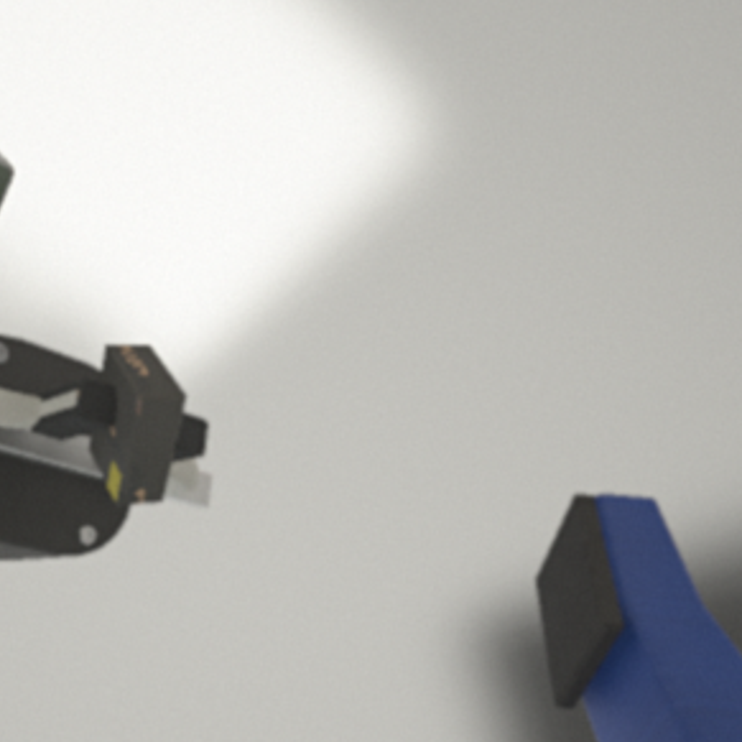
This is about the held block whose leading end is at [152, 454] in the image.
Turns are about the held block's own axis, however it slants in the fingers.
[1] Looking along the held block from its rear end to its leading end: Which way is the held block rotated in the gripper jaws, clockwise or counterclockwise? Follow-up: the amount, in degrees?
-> 20° clockwise
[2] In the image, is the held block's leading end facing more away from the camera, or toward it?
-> Toward
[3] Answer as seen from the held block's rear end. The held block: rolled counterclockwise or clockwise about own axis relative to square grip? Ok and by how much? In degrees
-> 20° clockwise
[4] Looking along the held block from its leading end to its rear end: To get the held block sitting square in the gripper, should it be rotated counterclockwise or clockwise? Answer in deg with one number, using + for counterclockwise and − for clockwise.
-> -20
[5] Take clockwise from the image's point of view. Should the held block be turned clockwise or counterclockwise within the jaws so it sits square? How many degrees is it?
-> 20° clockwise
